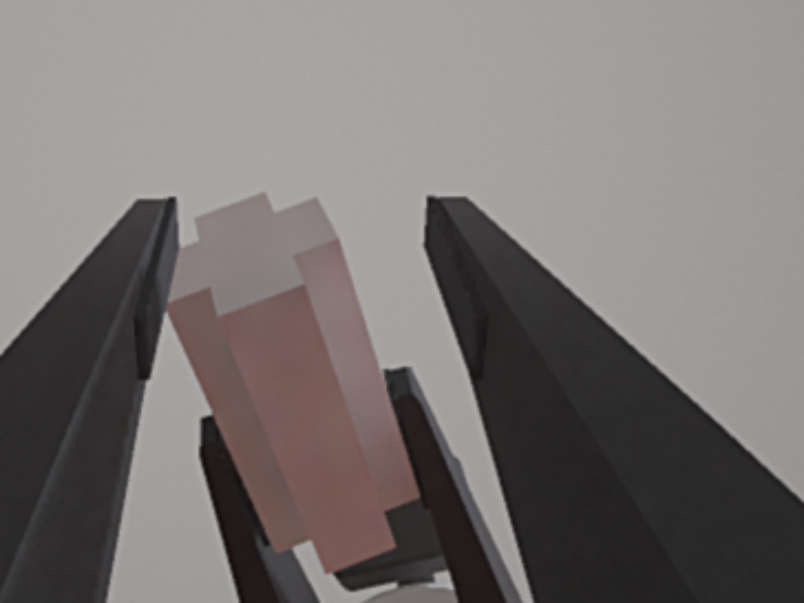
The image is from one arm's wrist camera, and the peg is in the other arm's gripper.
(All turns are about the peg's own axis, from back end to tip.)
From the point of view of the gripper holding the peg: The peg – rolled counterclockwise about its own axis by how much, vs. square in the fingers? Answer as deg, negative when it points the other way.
-10
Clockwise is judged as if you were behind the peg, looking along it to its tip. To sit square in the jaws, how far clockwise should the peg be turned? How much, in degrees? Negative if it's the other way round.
-10
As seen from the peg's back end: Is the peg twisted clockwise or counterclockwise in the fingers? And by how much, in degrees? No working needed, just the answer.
10° clockwise
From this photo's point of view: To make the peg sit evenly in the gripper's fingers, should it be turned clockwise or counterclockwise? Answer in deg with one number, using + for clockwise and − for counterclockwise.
10
